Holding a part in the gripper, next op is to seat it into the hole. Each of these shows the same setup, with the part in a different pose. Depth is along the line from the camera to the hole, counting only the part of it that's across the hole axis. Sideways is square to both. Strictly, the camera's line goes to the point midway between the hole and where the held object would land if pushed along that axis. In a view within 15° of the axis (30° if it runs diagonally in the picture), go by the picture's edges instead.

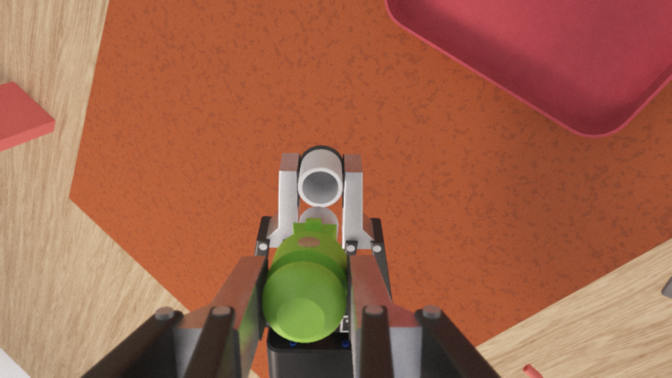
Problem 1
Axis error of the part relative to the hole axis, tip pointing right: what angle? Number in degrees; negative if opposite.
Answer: 3.4
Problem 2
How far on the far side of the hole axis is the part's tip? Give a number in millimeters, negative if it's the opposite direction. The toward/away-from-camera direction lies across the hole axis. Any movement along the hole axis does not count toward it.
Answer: 5.8
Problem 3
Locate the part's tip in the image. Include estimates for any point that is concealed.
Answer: [318, 223]

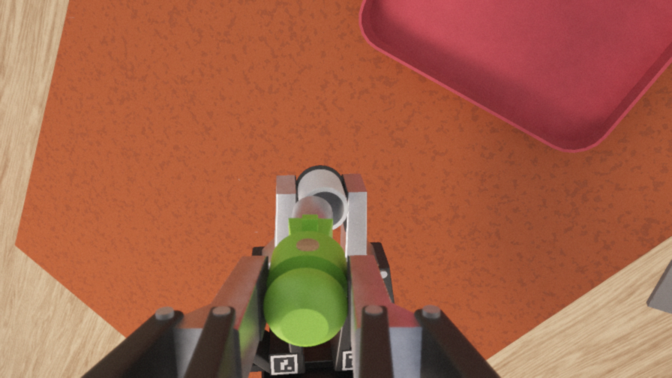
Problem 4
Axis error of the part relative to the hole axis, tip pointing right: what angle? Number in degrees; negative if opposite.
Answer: 6.6
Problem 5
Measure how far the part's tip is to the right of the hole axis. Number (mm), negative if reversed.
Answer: -5.5
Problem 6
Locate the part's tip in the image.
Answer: [312, 212]

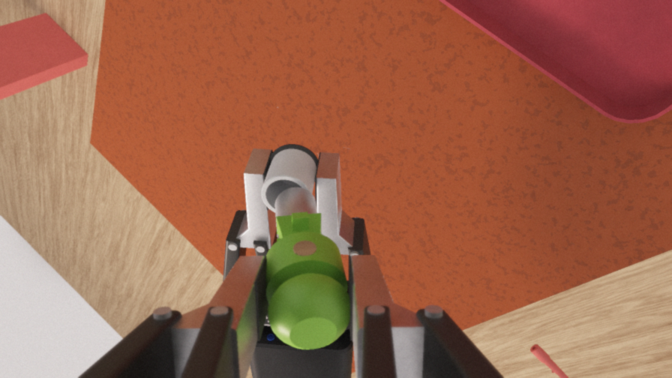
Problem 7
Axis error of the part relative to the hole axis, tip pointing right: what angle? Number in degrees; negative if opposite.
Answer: -12.5
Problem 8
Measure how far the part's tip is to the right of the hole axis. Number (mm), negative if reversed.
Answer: 4.8
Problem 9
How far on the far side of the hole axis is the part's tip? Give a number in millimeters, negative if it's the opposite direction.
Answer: 0.5
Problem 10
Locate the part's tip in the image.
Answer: [295, 203]

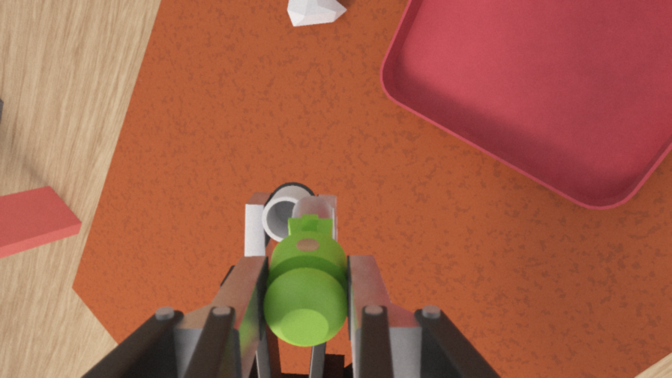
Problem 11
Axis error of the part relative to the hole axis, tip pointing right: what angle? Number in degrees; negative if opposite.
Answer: -8.9
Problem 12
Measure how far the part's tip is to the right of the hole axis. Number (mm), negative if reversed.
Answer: 9.8
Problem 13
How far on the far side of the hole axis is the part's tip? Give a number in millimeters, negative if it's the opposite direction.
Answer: -9.4
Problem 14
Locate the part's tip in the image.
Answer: [312, 212]

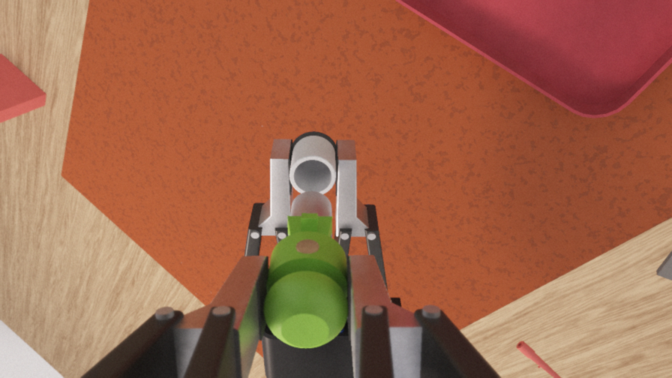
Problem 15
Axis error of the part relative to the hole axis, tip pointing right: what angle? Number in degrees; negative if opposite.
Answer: 0.0
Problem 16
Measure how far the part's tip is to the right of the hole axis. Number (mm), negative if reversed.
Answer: 0.3
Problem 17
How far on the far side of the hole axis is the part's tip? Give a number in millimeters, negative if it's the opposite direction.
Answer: 4.1
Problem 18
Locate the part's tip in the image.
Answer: [311, 207]

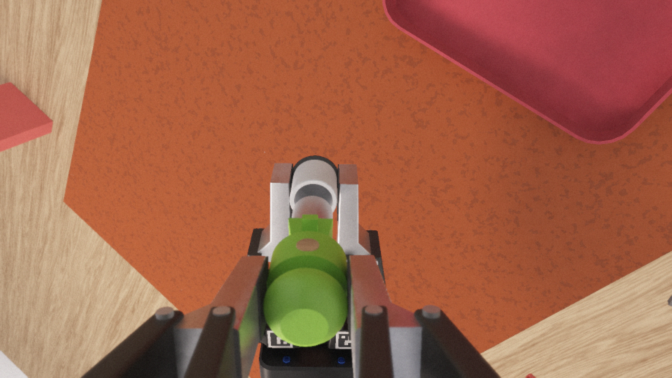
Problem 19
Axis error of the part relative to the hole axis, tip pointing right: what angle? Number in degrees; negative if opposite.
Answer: 0.0
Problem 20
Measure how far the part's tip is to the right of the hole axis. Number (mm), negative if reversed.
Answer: 0.0
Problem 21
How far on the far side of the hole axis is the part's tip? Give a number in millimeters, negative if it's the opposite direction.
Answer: 0.0
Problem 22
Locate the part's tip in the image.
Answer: [312, 212]

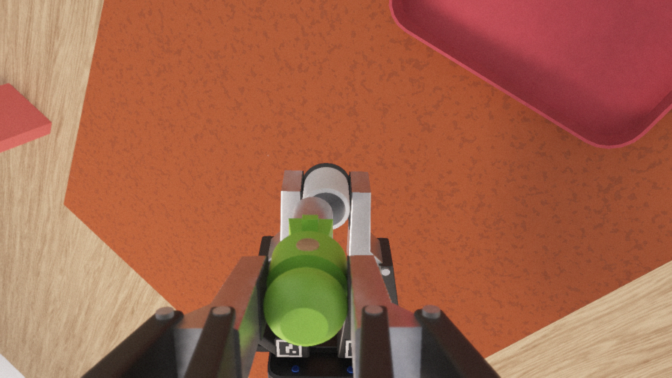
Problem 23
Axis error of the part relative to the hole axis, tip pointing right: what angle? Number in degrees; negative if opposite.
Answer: 0.4
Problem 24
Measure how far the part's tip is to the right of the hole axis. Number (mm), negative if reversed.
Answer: -5.9
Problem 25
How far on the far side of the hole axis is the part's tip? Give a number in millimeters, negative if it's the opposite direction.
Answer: -0.9
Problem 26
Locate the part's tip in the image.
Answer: [312, 213]

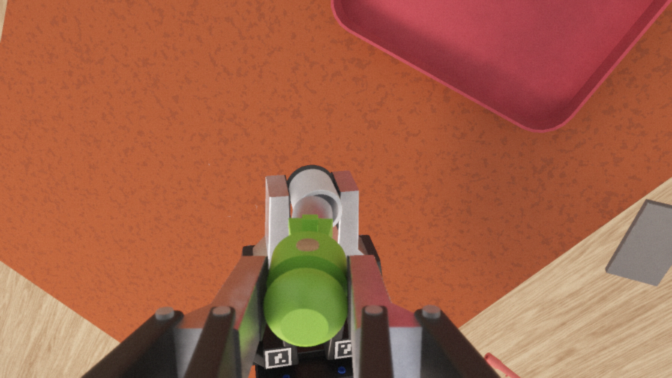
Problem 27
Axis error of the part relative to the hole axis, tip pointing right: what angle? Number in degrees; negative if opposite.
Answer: 11.1
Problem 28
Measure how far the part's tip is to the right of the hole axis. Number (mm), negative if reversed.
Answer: -2.9
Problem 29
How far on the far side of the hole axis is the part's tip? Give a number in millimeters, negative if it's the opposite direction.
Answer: -2.0
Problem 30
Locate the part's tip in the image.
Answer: [312, 212]
